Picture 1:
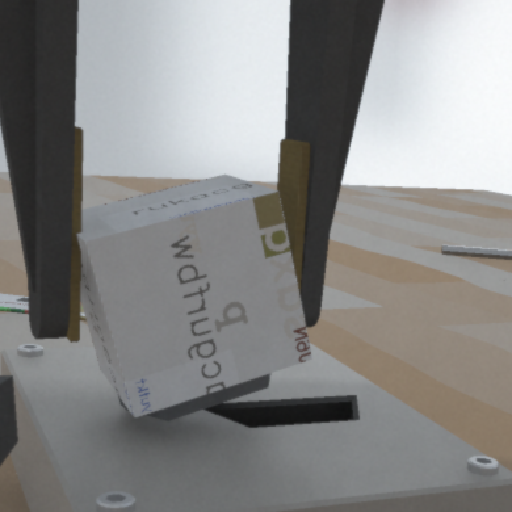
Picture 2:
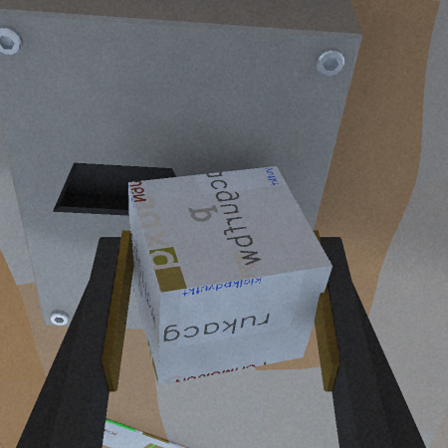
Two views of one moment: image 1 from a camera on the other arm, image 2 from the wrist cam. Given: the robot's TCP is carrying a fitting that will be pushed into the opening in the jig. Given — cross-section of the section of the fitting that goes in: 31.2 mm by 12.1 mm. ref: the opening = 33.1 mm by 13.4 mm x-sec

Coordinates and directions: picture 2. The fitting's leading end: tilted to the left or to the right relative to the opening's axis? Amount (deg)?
left, 16 deg
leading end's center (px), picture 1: (210, 394)
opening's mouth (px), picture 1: (291, 411)
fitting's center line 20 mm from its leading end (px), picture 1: (185, 294)
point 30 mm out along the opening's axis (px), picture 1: (302, 260)
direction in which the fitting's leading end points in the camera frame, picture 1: [0.17, 0.92, 0.35]
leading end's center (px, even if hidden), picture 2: (193, 207)
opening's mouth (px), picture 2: (124, 191)
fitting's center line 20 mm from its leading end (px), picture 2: (217, 268)
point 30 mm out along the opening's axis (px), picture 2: (108, 284)
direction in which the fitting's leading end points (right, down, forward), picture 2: [-0.28, -0.71, 0.65]
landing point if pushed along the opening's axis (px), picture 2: (194, 196)
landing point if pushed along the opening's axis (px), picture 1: (208, 416)
